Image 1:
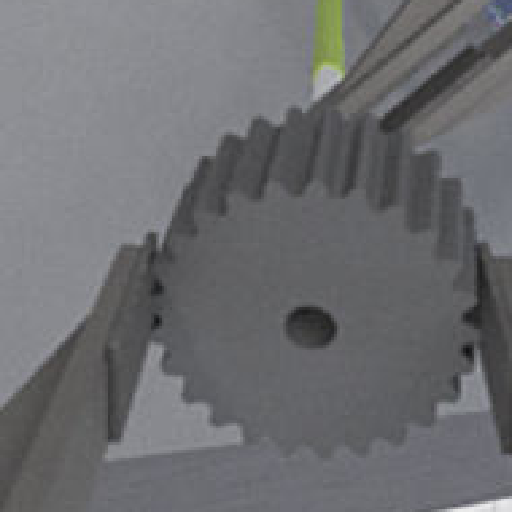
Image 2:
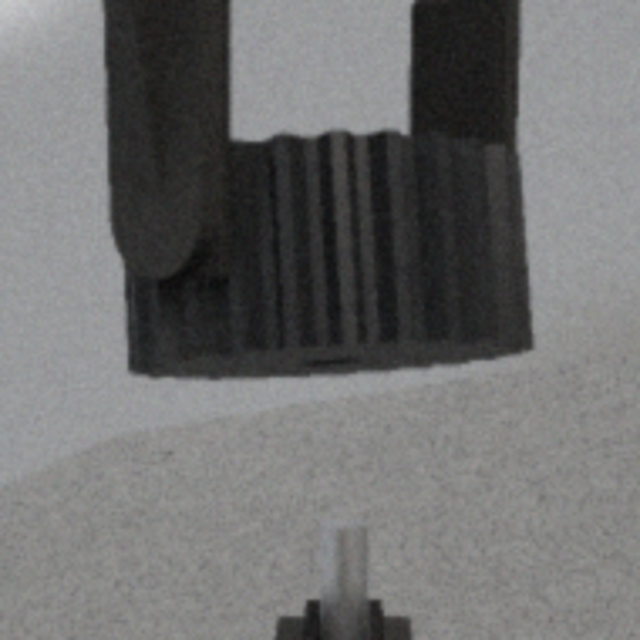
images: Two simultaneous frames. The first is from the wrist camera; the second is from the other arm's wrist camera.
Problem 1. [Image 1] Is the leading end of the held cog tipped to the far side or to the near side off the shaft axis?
Near side
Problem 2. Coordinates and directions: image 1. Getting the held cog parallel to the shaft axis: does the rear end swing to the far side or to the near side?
Near side
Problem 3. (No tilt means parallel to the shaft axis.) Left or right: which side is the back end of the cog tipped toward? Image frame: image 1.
Left
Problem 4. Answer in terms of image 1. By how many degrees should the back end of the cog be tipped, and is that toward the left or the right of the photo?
5.3°, toward the right.
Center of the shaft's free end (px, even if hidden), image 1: (326, 186)
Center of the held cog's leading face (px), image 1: (326, 240)
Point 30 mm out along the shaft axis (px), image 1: (324, 273)
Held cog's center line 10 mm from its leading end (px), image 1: (318, 282)
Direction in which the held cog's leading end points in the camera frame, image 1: [0.10, -0.39, 0.92]
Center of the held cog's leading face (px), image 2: (332, 362)
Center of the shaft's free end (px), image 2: (343, 523)
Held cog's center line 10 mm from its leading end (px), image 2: (326, 266)
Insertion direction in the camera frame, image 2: [0.00, 1.00, 0.07]
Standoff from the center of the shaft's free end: 17 mm
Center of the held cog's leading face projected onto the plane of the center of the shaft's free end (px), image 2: (332, 522)
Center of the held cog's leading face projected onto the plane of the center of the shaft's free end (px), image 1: (327, 194)
